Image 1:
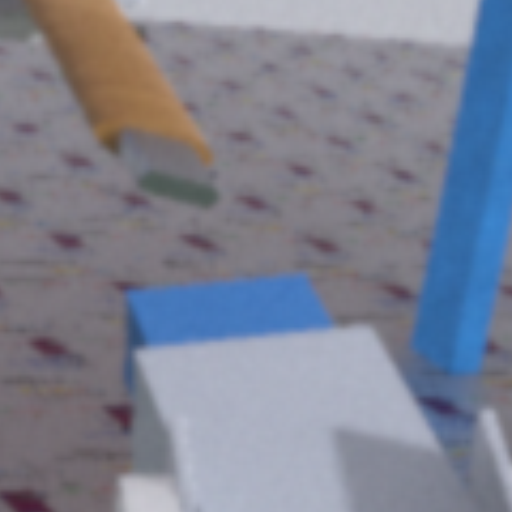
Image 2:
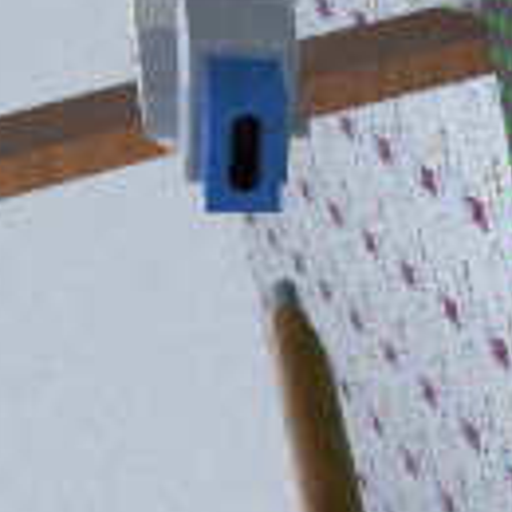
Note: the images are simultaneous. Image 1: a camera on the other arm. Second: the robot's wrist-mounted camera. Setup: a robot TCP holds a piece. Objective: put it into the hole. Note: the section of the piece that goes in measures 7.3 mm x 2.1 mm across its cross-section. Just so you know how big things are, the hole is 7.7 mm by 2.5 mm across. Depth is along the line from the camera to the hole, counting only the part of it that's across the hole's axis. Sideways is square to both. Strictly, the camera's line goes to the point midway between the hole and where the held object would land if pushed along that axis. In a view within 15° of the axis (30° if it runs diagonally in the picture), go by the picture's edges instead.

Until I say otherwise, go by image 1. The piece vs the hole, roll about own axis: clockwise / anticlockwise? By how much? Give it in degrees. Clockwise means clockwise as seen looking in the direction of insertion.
Anticlockwise, 22°
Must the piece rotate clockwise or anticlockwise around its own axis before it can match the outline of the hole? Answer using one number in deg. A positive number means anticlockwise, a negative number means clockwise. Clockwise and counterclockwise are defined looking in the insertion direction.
-22
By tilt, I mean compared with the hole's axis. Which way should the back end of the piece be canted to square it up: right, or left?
It should be canted right.
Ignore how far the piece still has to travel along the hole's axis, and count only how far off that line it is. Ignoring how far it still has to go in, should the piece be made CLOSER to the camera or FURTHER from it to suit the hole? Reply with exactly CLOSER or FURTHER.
CLOSER
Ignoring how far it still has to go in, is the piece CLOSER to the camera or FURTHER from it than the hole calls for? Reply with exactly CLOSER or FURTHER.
FURTHER
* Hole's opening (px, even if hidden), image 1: (214, 327)
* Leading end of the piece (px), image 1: (179, 189)
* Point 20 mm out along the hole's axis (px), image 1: (149, 190)
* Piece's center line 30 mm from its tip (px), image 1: (92, 39)
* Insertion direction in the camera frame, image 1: [0.20, 0.56, -0.80]
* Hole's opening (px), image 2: (245, 154)
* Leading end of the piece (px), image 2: (293, 314)
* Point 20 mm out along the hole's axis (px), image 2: (262, 254)
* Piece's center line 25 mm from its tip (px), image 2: (326, 476)
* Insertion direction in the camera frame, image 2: [-0.01, -0.59, 0.81]
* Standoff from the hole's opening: 24.1 mm
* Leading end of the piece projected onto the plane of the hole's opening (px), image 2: (270, 187)
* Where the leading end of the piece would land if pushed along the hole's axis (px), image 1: (261, 353)
